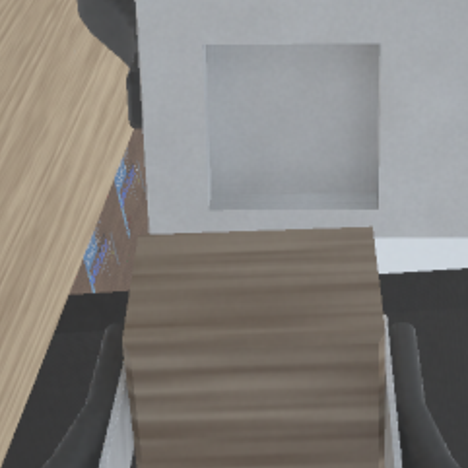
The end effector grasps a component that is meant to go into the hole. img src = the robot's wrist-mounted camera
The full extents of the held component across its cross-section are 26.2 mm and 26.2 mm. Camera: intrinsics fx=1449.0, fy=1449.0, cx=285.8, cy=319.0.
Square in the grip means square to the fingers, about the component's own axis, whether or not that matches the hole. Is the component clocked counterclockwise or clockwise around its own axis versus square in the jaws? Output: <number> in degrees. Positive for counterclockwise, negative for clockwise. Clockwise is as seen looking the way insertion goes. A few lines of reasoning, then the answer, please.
Across its leading end, its midline runs from [155, 328] to [366, 321]
Square in the fingers, that would run from [155, 326] to [366, 323]
So it's rolled about 1° counterclockwise
Answer: 1

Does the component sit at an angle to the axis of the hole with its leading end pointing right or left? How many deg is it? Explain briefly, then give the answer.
Leading end at [260, 324]
20 mm back along its center line: [259, 429]
If it were straight, that would be at [254, 412]
The difference has a component of 5.6 px right
At about 9.53 px/mm, that's 5.6 / 9.53 = 0.6 mm
Its back end leans asin(0.6 / 20) = 2° that way, so its leading end points left
Answer: left, 2°

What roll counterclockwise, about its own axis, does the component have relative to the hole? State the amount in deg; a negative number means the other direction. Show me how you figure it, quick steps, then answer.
Across its leading end, its midline runs from [155, 328] to [366, 321]
Matched to the hole, that would run from [154, 326] to [366, 323]
So it's rolled about 1° counterclockwise
Answer: 1

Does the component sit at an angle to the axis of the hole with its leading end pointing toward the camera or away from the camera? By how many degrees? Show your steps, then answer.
If it were straight, the component would be seen about 27° from end-on
It's seen about 34° from end-on
Its back end leans 34 - 27 = 7° away from the camera, so its leading end points toward the camera
Answer: toward, 7°

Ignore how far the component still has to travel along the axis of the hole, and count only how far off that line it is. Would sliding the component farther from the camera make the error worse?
Yes

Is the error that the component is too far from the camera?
Yes

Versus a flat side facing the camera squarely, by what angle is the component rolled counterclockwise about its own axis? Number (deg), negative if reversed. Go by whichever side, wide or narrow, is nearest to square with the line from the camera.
3

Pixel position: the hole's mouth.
[292, 129]

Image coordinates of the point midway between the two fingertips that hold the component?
[261, 353]

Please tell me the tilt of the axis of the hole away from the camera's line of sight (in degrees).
20°

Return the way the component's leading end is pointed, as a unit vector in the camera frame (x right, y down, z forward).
[-0.01, -0.55, 0.84]

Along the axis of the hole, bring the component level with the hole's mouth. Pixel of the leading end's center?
[272, 141]
